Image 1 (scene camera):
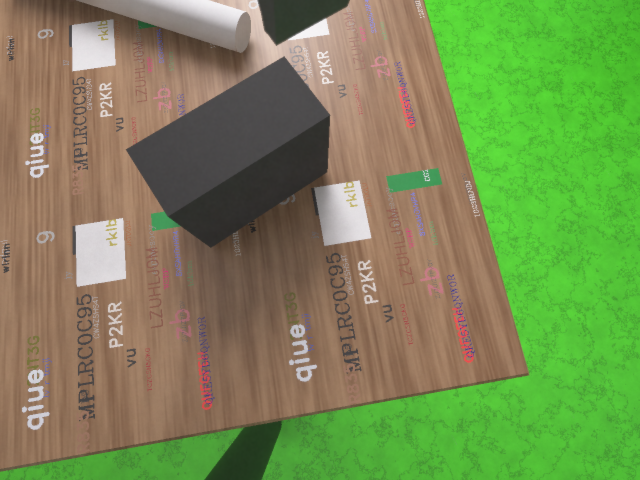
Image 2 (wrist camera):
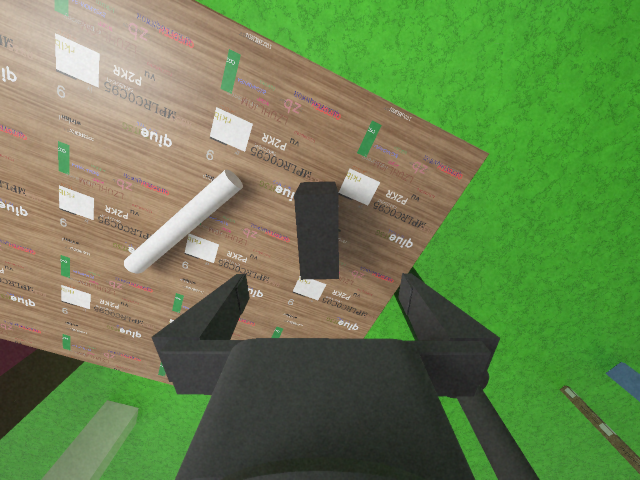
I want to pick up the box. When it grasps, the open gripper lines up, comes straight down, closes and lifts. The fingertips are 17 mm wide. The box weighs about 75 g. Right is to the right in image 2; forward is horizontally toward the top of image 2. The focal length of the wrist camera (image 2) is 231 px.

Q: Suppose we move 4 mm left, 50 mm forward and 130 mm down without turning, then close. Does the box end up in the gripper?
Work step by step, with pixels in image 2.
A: Open fingertips: (275, 170) and (363, 170)
Their height above the table: 50 mm
Way in: clear.
Between the pads: nothing. They close 10 mm to the side of it.
Answer: No

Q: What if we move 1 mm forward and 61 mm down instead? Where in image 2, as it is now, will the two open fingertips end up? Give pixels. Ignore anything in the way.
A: (269, 241) and (377, 241)

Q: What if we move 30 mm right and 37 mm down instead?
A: (303, 256) and (425, 256)

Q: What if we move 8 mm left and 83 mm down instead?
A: (265, 233) and (363, 233)

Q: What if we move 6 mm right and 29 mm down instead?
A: (269, 262) and (396, 262)

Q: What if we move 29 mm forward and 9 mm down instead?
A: (246, 234) and (402, 234)

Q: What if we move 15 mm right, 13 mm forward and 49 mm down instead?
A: (284, 234) and (402, 234)

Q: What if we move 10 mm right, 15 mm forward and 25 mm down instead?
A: (271, 244) and (406, 244)

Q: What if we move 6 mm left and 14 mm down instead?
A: (245, 273) and (383, 273)
